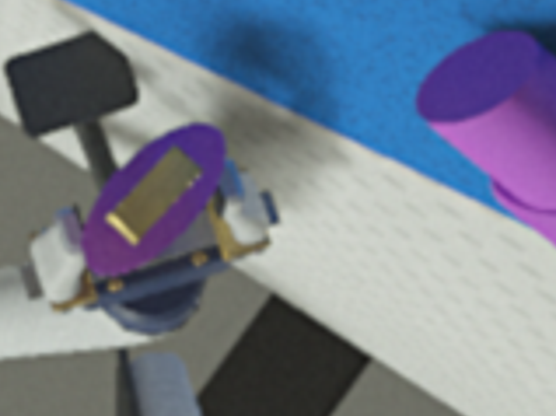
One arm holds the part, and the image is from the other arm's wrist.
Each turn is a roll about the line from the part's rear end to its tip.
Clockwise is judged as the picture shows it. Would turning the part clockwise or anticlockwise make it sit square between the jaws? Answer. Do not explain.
Clockwise

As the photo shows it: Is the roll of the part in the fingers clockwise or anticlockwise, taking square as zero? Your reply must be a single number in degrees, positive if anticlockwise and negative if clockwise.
30
